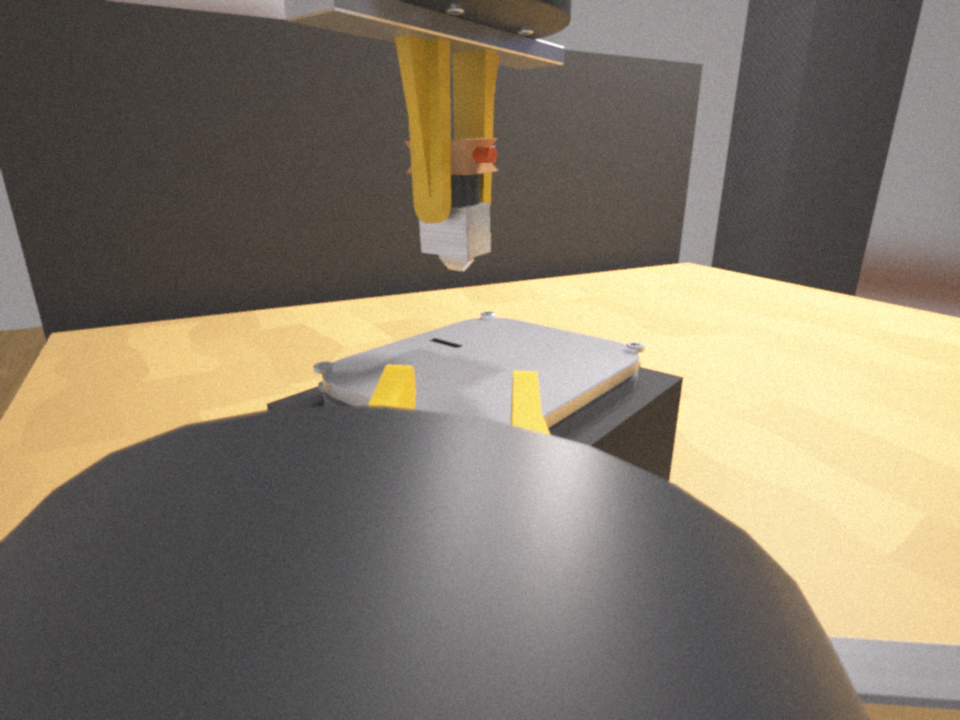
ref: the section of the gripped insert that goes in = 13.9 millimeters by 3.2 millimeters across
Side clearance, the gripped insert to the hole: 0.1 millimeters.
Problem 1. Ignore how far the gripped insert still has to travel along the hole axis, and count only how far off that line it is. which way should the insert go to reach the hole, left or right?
left

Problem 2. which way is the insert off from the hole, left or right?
right

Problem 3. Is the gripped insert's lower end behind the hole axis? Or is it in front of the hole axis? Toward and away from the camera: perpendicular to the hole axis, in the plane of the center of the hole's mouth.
Behind

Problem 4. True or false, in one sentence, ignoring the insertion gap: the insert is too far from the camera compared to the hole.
True, it is too far from the camera.

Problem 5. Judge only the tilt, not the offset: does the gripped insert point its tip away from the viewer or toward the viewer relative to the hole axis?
Away

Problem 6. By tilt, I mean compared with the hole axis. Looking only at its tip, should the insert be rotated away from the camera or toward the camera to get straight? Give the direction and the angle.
Toward the camera, 2.5°

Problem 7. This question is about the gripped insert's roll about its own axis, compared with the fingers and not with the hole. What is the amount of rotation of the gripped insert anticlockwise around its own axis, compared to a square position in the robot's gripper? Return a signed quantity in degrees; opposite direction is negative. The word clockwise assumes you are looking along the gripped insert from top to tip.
0.0

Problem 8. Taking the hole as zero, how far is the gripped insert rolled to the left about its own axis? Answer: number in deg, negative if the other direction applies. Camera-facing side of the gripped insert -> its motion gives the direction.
-1.7

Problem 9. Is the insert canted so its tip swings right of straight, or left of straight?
Right

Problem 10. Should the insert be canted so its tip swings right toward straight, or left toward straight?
Left
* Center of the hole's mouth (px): (445, 342)
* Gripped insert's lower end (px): (456, 269)
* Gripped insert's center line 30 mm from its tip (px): (452, 181)
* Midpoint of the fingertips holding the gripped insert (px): (453, 220)
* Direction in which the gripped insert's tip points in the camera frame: [0.03, 0.92, 0.38]

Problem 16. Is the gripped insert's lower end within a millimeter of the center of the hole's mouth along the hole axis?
No
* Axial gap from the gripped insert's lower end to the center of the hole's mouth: 26.0 mm
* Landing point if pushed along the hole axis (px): (457, 339)
